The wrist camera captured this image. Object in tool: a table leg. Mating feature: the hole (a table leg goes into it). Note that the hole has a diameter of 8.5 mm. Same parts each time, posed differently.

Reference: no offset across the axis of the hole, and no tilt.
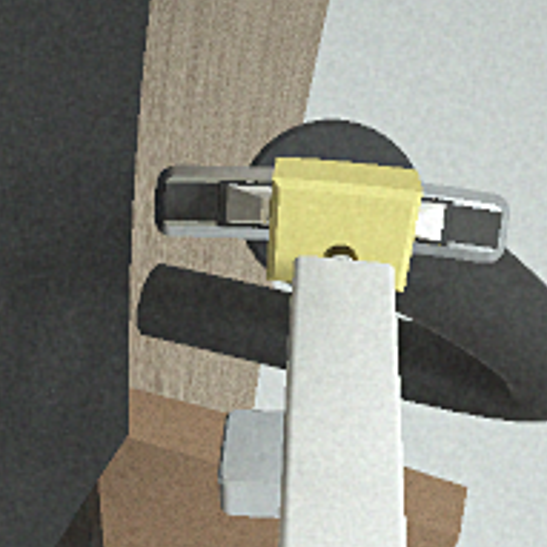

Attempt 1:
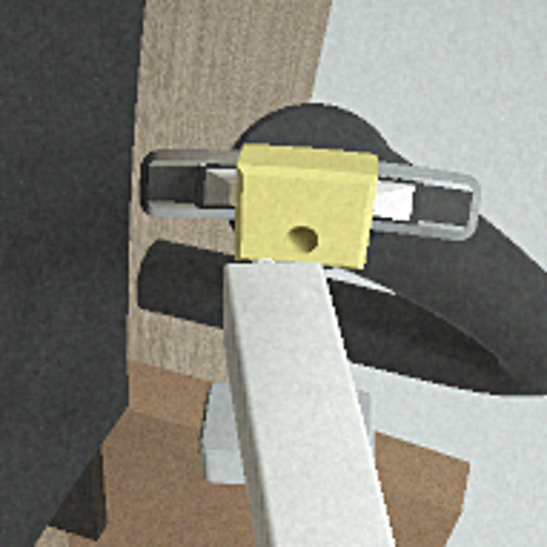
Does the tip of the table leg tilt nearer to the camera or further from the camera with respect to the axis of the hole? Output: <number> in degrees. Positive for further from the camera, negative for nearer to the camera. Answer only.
4
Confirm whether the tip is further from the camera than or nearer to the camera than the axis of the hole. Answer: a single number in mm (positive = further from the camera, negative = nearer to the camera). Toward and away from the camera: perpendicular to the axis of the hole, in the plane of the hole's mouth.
0
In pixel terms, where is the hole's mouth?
(301, 240)
